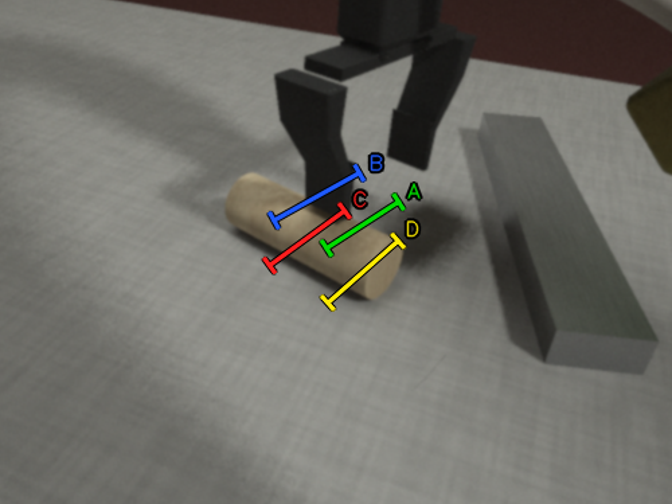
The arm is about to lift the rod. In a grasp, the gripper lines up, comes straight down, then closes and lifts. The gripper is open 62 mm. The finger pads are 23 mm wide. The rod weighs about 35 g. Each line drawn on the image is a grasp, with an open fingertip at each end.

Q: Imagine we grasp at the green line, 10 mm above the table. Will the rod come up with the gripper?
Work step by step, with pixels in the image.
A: Open fingertips: (326, 248) and (398, 201)
Way in: a finger hits the rod at (348, 225).
Answer: No
